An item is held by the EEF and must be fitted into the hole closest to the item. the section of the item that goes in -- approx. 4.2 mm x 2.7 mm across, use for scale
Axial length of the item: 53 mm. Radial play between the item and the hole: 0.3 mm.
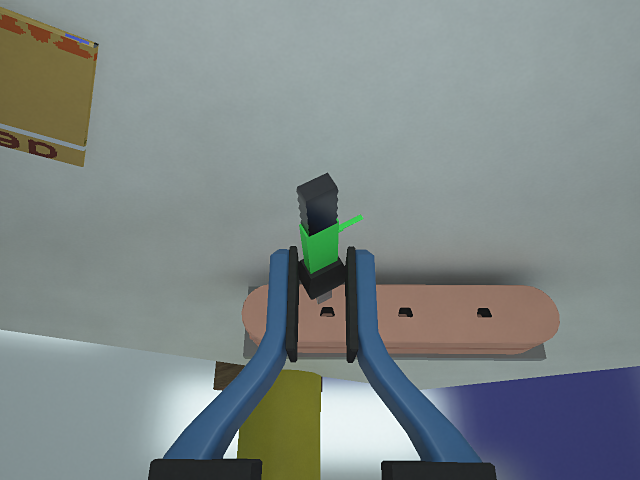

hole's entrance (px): [327, 311]
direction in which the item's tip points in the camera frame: [0.03, 0.42, 0.91]
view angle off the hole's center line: 17 degrees
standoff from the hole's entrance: 29.6 mm
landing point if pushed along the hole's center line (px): [322, 326]
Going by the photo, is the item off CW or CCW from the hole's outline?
It's off 29° CCW.
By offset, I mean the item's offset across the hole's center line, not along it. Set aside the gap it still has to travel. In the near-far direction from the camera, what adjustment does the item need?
Move it farther from the camera.
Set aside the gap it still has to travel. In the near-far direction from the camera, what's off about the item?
It's too near the camera.
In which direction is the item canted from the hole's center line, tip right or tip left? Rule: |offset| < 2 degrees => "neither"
neither
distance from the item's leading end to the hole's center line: 5.1 mm
